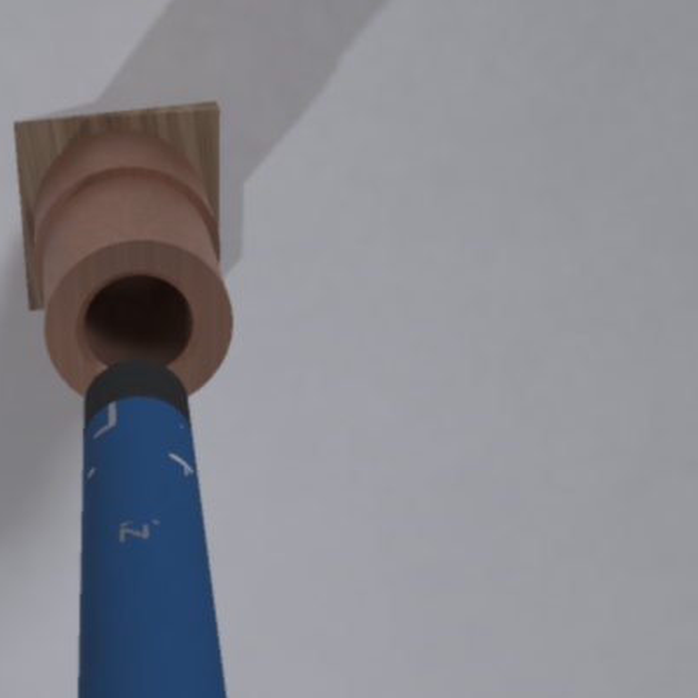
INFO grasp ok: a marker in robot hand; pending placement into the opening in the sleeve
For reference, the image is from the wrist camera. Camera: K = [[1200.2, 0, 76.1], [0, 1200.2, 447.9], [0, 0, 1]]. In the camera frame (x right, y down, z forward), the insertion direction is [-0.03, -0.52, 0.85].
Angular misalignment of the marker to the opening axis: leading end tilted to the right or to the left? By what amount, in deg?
right, 2°
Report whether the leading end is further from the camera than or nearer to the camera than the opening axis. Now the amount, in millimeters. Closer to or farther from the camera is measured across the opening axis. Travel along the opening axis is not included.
nearer, 1.8 mm
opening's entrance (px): (138, 329)
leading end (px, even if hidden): (135, 402)
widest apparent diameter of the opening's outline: 111 px
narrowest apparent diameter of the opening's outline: 99 px
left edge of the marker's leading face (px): (90, 408)
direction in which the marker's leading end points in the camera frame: [0.02, -0.53, 0.85]
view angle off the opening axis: 26°
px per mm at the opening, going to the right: 5.6
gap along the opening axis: 29.4 mm
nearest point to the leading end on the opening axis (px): (151, 410)
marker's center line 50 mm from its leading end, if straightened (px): (164, 604)
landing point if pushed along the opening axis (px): (124, 322)
